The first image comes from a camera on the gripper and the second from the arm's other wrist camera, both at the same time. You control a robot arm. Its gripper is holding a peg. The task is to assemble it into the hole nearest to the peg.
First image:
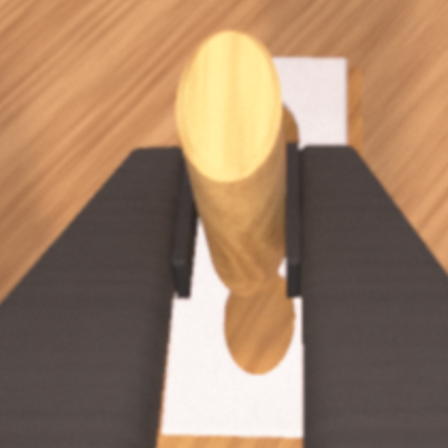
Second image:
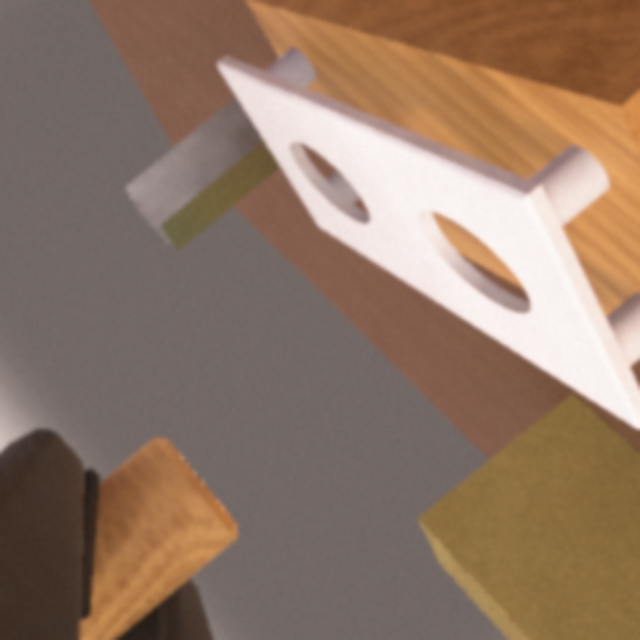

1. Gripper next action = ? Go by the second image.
It's lined up and straight, so push it straight in.
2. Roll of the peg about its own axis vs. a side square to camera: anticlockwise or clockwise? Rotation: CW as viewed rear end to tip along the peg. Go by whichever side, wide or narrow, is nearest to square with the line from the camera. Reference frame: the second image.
Clockwise
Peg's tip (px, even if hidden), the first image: [247, 234]
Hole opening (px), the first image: [259, 317]
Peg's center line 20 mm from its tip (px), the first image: [238, 169]
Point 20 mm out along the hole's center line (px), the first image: [253, 274]
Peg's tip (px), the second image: [201, 480]
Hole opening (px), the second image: [472, 261]
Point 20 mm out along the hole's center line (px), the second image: [316, 387]
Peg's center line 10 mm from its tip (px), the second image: [125, 543]
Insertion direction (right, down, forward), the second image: [0.78, -0.63, -0.03]
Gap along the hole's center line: 35 mm
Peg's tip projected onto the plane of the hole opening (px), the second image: [472, 261]
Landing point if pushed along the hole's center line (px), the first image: [259, 317]
